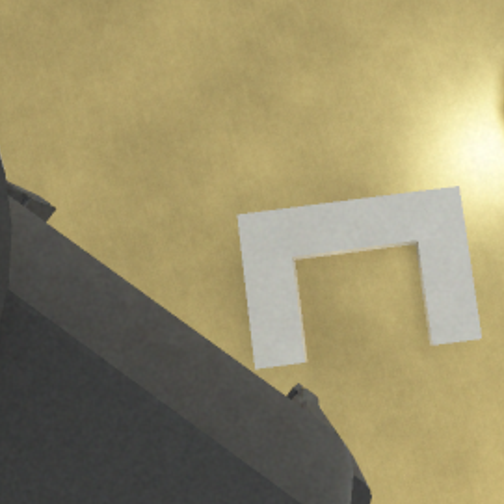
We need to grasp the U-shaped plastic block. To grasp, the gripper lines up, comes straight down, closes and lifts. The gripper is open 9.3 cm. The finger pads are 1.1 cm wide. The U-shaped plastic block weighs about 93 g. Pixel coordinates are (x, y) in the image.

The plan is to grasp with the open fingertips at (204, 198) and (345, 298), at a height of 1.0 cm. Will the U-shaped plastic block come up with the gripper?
Yes
